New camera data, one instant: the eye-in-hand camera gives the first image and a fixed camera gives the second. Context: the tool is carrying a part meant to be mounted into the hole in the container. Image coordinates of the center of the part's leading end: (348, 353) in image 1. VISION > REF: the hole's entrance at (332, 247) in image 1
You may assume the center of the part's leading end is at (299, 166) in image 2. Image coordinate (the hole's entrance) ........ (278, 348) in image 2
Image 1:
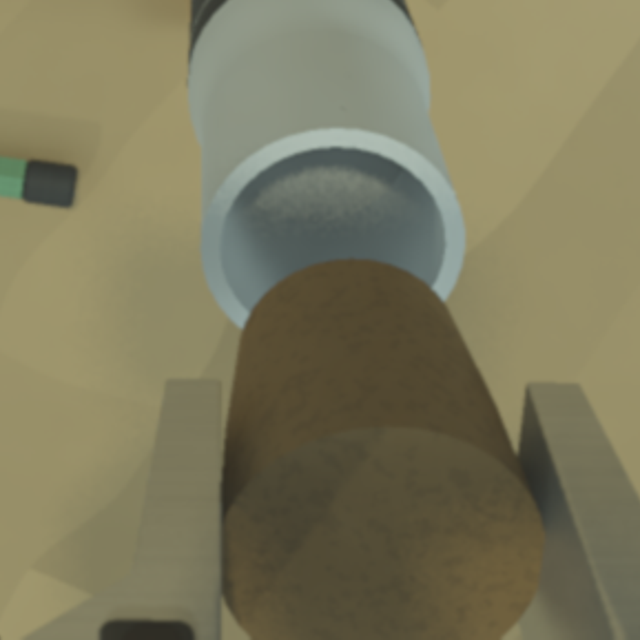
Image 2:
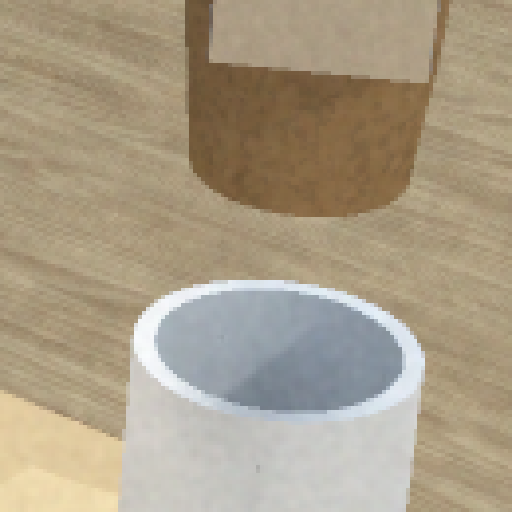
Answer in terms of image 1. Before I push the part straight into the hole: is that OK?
Yes. It's lined up and straight, so push it straight in.
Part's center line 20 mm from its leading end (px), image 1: (366, 470)
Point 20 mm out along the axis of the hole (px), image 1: (346, 336)
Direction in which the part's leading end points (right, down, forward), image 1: [0.01, -0.41, 0.91]
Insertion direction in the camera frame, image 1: [0.01, -0.41, 0.91]
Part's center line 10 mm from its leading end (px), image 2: (308, 84)
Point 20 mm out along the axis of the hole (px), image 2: (295, 191)
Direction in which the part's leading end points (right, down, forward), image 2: [-0.07, 0.89, 0.45]
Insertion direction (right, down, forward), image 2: [-0.07, 0.89, 0.44]
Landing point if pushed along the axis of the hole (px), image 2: (279, 348)
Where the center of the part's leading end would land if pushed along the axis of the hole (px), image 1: (331, 248)
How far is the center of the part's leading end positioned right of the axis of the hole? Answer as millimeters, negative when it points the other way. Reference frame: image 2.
+0.1
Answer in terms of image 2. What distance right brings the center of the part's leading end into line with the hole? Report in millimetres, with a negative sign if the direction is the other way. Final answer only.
-0.1
